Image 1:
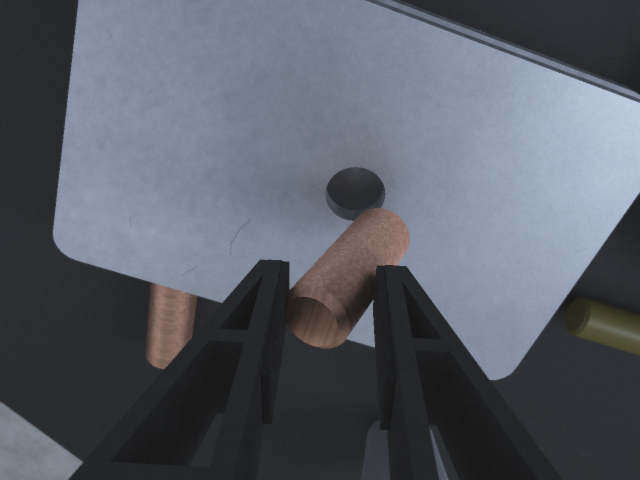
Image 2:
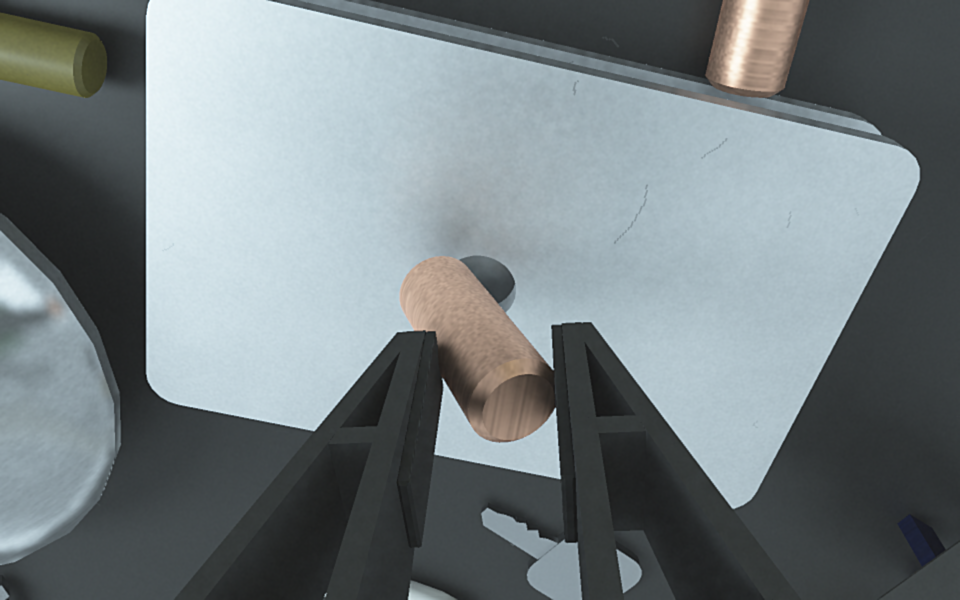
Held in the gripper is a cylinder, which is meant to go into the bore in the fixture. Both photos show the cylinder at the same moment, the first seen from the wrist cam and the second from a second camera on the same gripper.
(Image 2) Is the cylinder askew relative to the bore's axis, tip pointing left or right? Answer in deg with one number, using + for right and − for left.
-23
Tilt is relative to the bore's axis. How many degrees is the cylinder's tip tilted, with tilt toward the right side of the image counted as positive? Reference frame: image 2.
-23°
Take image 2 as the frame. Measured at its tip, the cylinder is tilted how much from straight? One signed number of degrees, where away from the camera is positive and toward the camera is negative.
+5°
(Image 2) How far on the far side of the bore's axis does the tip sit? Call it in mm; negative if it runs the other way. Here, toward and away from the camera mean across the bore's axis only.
-3.5
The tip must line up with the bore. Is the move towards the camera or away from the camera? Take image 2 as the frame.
Away
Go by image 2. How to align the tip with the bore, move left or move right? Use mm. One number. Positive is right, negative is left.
7.8
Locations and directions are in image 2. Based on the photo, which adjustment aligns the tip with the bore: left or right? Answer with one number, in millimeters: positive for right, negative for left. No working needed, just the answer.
7.8
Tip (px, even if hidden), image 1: [383, 232]
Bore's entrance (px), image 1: [355, 194]
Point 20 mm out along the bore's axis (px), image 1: [356, 237]
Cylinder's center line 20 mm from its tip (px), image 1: [349, 274]
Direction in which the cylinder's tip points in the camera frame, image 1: [0.43, -0.44, 0.79]
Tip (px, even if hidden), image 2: [434, 288]
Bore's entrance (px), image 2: [478, 289]
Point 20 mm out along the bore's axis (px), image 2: [472, 348]
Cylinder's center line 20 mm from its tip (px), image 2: [474, 344]
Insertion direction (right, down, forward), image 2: [0.04, -0.49, 0.87]
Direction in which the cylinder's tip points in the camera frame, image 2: [-0.35, -0.44, 0.83]
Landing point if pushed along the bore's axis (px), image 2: [438, 267]
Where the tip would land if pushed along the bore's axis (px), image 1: [382, 215]
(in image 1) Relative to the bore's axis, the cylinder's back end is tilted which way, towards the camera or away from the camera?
Towards
